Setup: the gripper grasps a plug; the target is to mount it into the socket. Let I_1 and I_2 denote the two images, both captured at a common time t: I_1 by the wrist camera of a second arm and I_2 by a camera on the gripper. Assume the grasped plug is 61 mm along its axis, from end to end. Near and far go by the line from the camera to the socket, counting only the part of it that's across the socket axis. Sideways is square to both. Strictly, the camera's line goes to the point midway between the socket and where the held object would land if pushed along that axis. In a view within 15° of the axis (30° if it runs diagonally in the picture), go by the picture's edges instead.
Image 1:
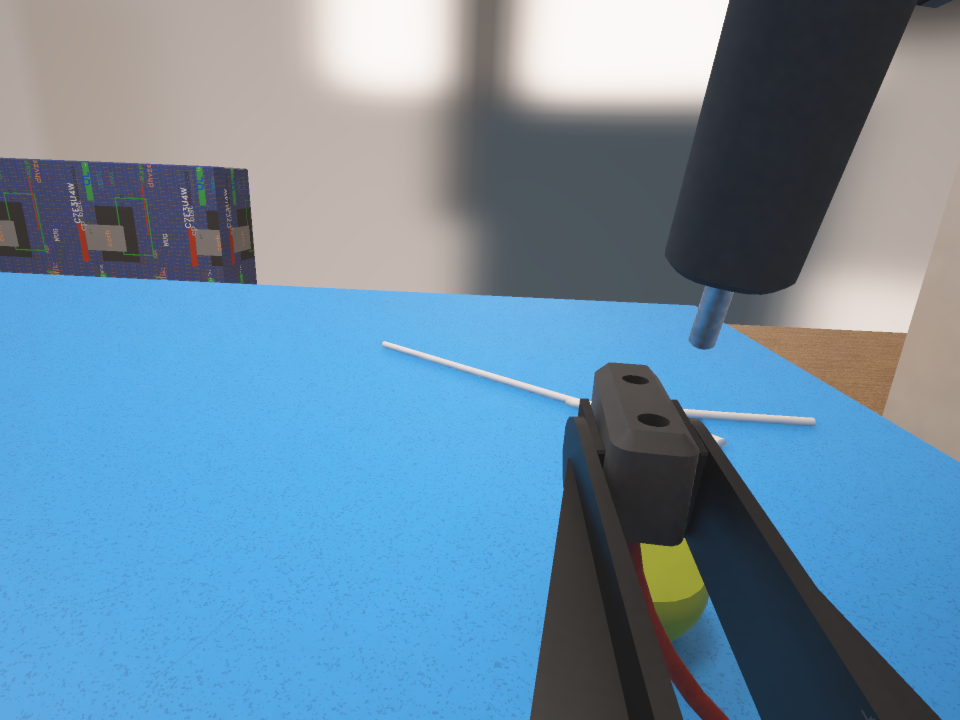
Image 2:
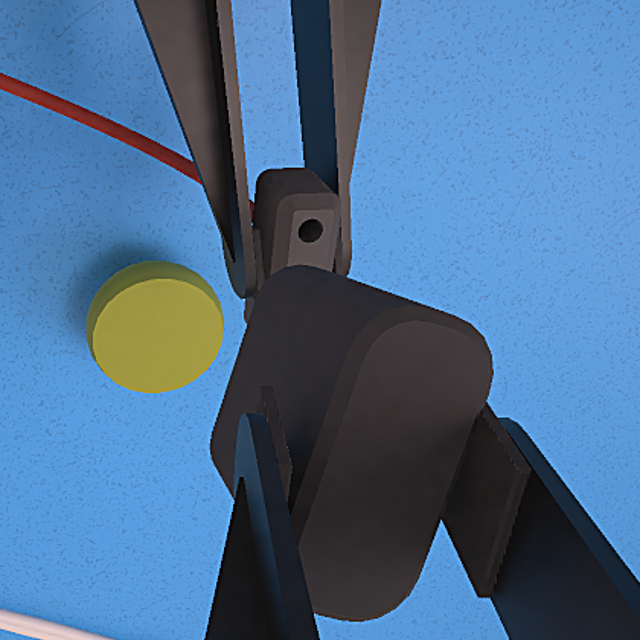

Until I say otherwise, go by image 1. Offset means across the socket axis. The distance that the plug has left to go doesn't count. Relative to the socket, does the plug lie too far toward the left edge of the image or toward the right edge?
It lies too far toward the right edge.
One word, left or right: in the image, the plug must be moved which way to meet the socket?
left
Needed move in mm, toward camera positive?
14.0 mm
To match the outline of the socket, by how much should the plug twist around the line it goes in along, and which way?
Anticlockwise, 18.3°.
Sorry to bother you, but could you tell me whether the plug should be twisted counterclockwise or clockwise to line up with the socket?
Counterclockwise
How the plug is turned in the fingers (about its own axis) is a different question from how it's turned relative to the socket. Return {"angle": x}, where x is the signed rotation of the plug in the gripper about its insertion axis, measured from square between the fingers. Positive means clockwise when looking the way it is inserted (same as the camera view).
{"angle": 16.0}
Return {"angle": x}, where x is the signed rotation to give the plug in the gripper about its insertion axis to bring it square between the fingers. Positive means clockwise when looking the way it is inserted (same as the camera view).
{"angle": -16.0}
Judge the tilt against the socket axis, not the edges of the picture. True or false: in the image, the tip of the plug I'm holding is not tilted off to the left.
False
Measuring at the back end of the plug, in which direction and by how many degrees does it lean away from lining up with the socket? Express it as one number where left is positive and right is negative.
-6.4°
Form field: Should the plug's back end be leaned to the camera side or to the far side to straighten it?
The back end should be leaned 17.5° to the far side.
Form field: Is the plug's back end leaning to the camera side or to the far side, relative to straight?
The back end leans 17.5° to the camera side.
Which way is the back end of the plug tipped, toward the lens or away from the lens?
Toward the lens
